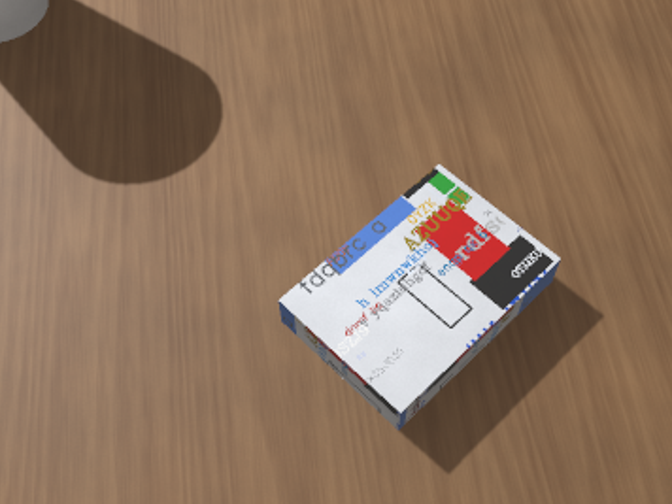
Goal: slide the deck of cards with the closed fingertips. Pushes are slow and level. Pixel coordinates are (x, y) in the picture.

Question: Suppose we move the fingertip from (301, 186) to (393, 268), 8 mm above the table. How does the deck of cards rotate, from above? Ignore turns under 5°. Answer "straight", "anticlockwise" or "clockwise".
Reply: straight
